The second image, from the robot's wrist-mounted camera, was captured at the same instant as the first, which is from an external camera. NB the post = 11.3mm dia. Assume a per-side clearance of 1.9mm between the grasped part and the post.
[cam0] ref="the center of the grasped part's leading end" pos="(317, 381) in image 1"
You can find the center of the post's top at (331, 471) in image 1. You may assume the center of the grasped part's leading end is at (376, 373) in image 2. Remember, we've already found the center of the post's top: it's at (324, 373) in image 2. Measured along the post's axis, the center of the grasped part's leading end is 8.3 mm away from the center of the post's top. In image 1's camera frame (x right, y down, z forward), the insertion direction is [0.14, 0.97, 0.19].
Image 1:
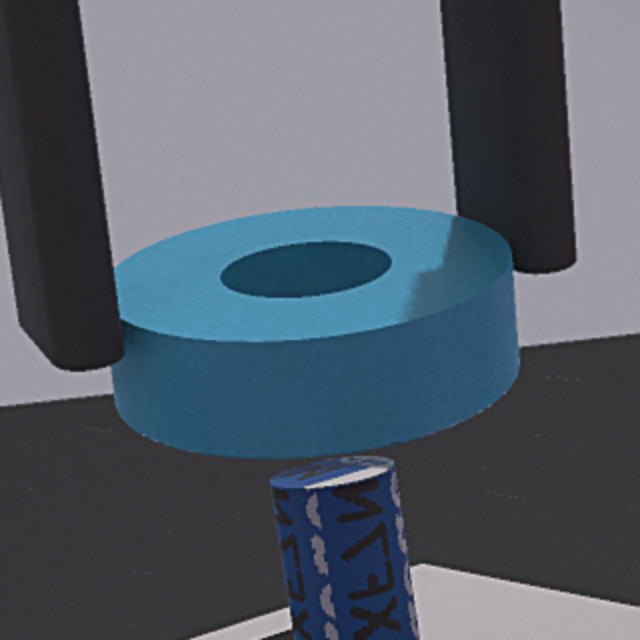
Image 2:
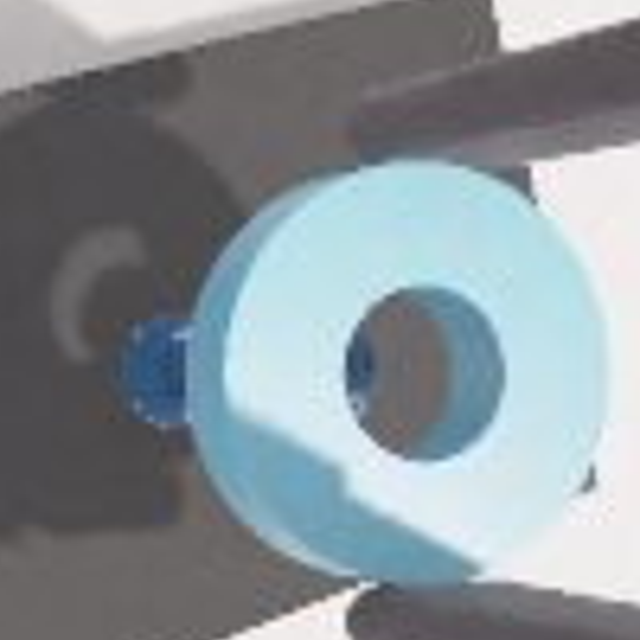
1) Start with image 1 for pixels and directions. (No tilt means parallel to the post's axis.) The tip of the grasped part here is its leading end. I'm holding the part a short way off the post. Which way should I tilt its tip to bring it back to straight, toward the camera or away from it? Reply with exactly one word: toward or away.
toward
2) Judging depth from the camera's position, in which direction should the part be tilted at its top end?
Away from the camera's position
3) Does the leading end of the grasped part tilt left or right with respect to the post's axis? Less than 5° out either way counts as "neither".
neither
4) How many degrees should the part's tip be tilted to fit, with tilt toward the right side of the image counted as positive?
2.7°
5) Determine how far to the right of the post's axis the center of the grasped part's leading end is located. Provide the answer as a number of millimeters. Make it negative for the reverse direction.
0
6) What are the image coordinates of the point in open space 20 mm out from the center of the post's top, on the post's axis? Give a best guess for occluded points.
(298, 251)
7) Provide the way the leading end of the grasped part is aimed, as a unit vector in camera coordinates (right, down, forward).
[0.09, 0.93, 0.37]
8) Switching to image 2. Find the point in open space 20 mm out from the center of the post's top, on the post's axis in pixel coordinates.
(454, 375)
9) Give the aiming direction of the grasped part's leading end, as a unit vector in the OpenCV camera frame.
[-0.42, 0.00, 0.91]
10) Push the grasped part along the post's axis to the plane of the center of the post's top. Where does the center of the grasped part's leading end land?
(324, 373)
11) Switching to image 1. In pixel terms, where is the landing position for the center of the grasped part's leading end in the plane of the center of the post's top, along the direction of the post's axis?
(331, 471)
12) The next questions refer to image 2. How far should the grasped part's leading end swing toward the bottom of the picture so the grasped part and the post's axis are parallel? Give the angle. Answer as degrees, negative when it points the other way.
-0.4
